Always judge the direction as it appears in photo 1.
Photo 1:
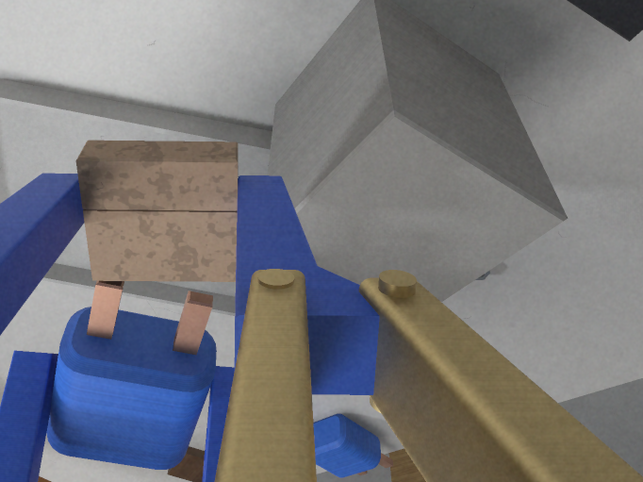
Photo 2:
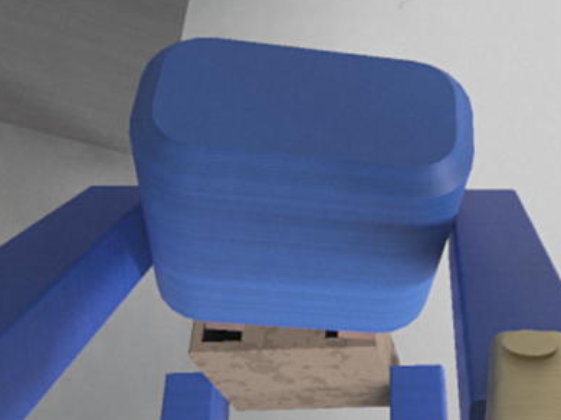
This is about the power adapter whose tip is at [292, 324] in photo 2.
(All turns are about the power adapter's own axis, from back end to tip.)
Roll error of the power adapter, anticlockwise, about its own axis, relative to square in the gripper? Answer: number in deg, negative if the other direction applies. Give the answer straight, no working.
0
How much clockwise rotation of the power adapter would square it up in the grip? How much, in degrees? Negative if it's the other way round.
0
